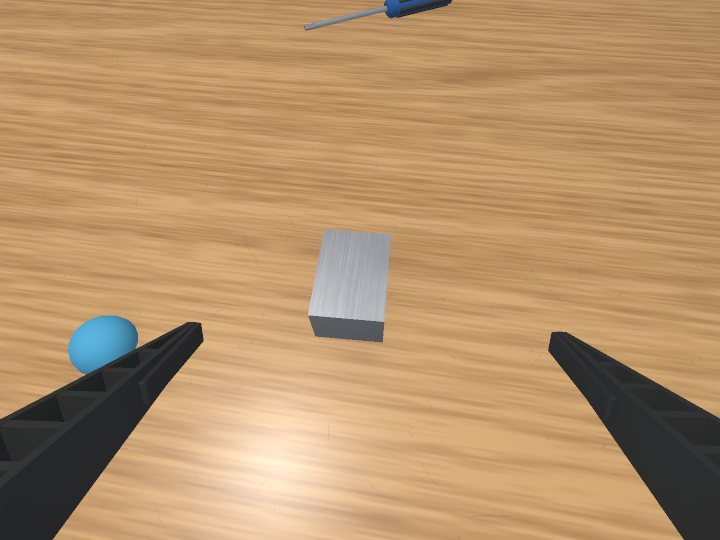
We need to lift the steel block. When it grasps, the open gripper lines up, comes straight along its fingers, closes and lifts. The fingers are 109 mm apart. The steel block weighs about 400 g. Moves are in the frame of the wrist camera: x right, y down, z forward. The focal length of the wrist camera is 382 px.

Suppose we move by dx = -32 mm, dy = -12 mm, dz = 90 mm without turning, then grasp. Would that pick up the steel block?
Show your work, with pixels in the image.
Open fingertips: (211, 283) and (408, 287)
Their height above the table: 9 mm
Way in: clear.
The fingers overlap it by 33 mm from their tips.
Width at the pads: 35 mm
Once gripped, the pads press on it head-on.
Weight: about 400 g
Center of mass: (353, 285)
The pads can hold that.
Answer: Yes
